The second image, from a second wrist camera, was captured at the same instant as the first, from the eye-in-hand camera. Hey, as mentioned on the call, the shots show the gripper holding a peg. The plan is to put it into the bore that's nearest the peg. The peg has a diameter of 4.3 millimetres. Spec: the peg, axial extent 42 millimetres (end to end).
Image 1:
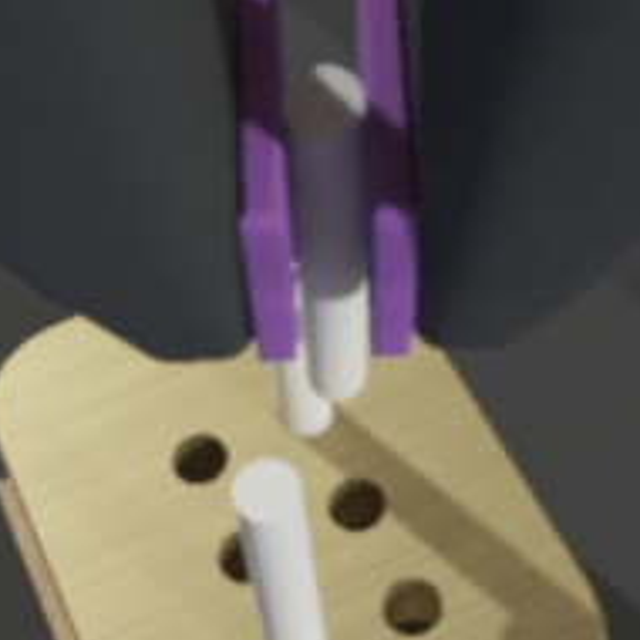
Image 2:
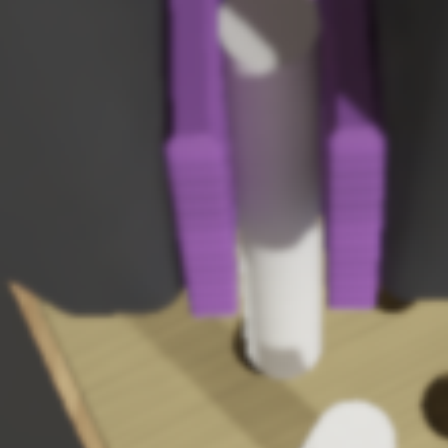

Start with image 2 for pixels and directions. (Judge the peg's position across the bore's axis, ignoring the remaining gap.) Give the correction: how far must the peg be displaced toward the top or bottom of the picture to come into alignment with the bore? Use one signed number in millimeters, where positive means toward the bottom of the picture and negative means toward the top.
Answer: -2.0 mm
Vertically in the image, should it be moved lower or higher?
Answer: Higher
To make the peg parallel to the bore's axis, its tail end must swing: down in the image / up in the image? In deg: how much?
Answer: 12 degrees down
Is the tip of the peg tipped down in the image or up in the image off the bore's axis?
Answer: Down
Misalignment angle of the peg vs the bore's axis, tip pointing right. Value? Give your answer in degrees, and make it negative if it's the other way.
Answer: 3
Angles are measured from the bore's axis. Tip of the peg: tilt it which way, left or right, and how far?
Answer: 3° to the left
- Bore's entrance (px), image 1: [356, 504]
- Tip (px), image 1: [335, 372]
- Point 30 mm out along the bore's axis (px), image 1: [333, 290]
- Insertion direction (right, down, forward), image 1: [0.07, 0.65, 0.76]
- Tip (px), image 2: [284, 343]
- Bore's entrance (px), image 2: [266, 340]
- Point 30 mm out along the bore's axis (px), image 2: [278, 277]
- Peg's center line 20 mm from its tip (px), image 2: [278, 217]
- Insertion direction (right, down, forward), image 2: [-0.02, 0.27, 0.96]
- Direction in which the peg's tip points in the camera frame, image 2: [0.02, 0.47, 0.88]
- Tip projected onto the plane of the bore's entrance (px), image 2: [276, 371]
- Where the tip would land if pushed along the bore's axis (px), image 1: [347, 481]
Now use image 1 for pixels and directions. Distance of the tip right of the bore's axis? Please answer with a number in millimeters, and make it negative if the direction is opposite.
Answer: -0.5
